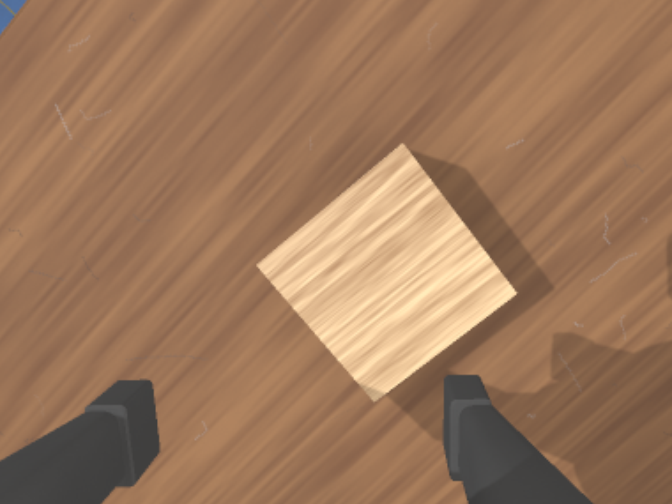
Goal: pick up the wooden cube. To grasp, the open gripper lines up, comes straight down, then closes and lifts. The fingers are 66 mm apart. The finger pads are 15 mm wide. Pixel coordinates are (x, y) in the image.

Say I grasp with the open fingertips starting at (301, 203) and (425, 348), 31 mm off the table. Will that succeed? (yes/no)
yes
